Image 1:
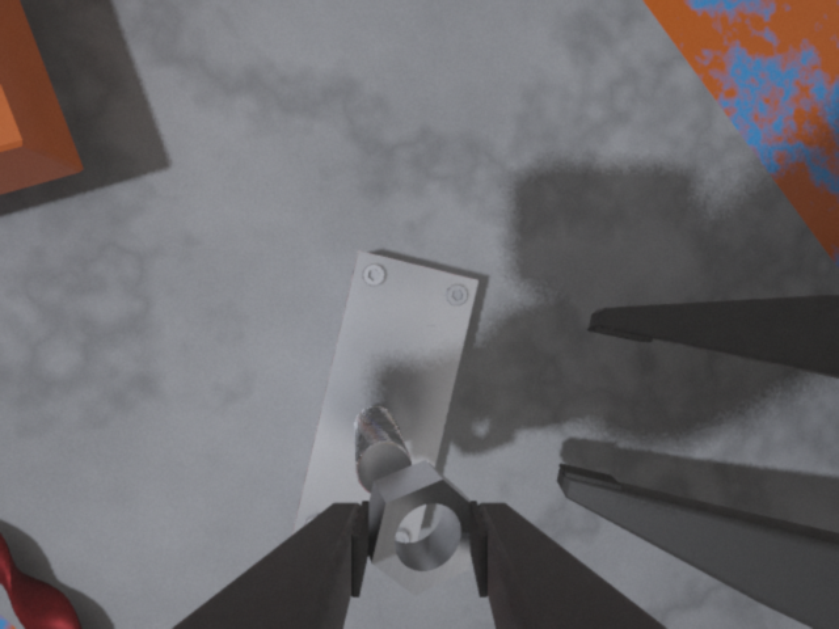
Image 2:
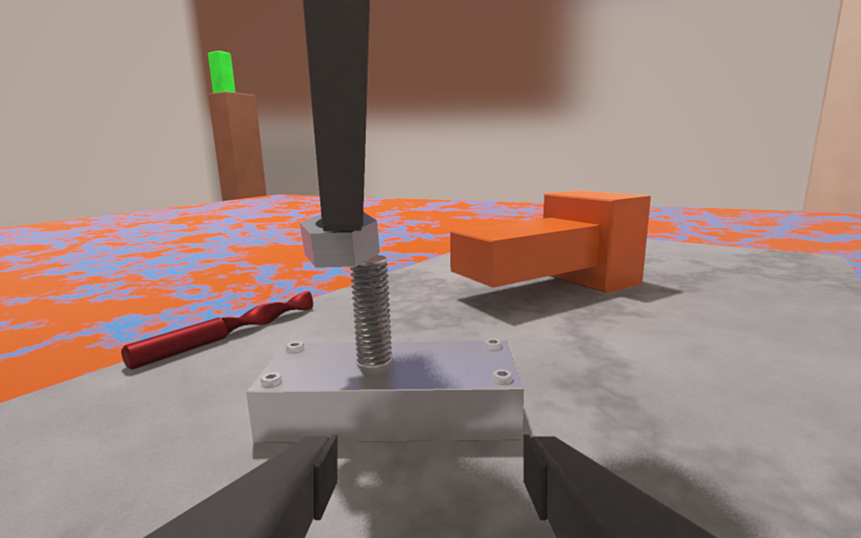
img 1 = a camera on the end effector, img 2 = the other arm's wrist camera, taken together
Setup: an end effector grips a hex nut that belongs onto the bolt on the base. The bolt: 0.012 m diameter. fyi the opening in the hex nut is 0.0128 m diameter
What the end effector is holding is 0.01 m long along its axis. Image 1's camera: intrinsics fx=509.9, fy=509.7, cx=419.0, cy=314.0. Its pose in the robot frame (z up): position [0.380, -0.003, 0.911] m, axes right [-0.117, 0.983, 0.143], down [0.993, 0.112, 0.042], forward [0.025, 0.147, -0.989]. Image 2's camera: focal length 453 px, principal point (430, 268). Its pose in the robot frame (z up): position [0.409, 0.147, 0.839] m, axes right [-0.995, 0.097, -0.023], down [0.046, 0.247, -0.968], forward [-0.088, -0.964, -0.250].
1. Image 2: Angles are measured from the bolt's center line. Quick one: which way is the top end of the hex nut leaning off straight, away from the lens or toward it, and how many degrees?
Toward the lens, 10°

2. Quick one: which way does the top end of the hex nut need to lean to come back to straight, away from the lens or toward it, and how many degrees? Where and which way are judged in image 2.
Away from the lens, 10°

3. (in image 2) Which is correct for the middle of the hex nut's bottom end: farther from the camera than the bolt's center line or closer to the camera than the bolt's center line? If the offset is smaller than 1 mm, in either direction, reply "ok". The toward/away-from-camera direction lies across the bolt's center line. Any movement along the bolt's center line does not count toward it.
closer

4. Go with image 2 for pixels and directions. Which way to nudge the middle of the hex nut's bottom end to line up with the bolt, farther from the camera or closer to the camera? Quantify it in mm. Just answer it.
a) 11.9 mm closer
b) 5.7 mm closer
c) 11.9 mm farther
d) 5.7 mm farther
d

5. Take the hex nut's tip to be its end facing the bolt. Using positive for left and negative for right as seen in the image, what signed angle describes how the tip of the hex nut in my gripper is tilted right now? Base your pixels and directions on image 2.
-2°

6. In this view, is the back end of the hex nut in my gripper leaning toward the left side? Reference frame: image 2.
Yes
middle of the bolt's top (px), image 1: (384, 470)
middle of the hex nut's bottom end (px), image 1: (412, 512)
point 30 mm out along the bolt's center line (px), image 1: (399, 539)
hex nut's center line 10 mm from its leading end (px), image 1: (428, 537)
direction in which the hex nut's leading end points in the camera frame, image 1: [-0.30, -0.09, 0.95]
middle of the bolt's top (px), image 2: (368, 258)
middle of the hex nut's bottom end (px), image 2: (342, 254)
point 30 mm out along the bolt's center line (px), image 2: (362, 158)
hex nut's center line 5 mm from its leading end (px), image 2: (340, 238)
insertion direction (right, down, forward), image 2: [0.02, 0.97, 0.25]
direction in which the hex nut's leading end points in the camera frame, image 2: [0.03, 0.91, 0.41]
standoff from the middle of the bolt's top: 2.9 mm
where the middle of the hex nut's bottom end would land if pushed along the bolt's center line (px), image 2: (343, 264)
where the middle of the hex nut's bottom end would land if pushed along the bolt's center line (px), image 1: (410, 506)

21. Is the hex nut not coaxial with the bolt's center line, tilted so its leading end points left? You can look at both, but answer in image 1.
yes

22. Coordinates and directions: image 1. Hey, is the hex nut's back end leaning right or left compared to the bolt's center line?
right

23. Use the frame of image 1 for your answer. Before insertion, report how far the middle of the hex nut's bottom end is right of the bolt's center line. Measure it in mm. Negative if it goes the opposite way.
3.3
